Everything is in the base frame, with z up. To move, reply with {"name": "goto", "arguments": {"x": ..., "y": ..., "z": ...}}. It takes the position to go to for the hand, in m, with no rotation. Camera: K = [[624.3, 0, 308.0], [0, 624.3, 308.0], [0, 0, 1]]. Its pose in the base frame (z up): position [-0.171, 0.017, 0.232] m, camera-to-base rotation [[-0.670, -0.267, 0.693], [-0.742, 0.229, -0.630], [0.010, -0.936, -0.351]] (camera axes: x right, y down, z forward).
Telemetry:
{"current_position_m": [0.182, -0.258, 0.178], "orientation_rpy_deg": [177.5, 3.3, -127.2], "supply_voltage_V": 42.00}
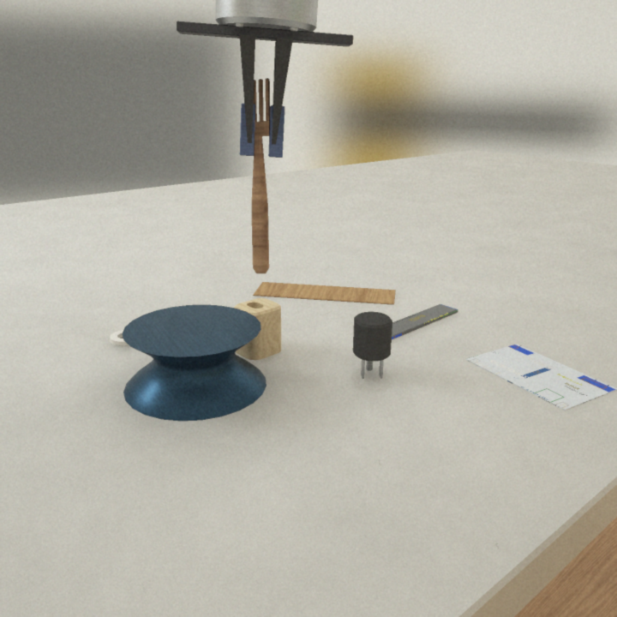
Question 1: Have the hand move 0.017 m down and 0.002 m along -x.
{"name": "goto", "arguments": {"x": 0.180, "y": -0.258, "z": 0.161}}
